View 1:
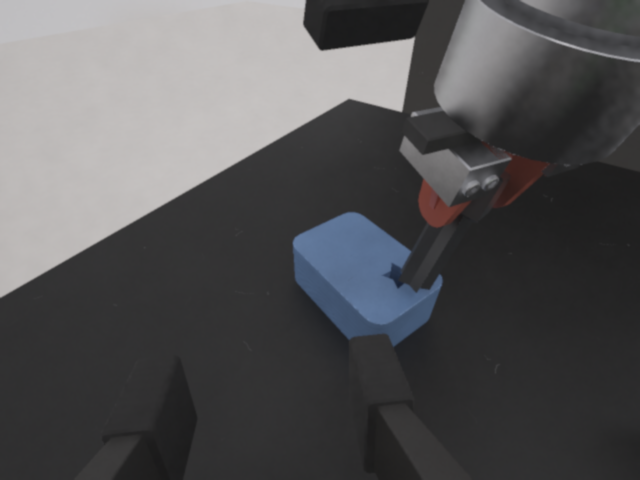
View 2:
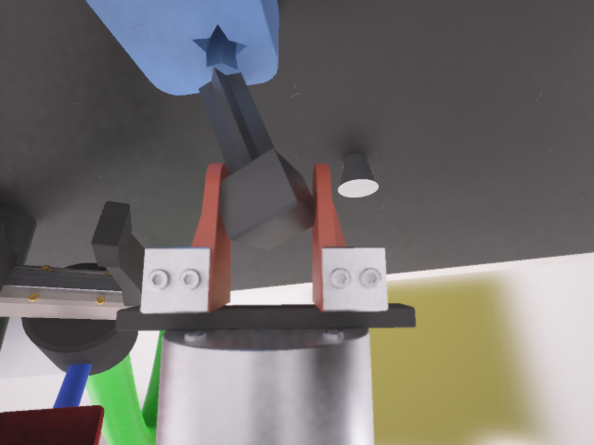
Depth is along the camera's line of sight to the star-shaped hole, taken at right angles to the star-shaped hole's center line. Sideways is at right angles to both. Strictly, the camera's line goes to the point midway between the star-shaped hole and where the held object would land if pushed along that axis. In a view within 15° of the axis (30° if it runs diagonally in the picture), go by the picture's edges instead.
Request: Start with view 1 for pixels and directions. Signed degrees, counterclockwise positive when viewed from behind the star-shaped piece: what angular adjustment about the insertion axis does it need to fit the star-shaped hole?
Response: -13

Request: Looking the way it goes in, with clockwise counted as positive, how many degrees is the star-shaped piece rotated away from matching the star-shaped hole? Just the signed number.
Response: -13

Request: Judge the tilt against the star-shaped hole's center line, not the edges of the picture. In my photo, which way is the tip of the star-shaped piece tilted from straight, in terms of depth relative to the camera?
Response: Toward the camera

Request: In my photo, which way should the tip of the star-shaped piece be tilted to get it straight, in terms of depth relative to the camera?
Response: Away from the camera

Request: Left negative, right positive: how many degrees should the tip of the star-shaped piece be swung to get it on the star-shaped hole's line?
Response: 13°

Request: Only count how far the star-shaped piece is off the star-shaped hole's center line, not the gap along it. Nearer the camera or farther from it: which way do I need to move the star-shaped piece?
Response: Farther from it.

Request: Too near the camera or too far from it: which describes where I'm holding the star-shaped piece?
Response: Too near the camera.

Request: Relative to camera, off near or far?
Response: Near

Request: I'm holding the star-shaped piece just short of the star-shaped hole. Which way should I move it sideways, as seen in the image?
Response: Left.

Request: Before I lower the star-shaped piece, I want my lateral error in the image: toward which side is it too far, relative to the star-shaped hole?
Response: The right.
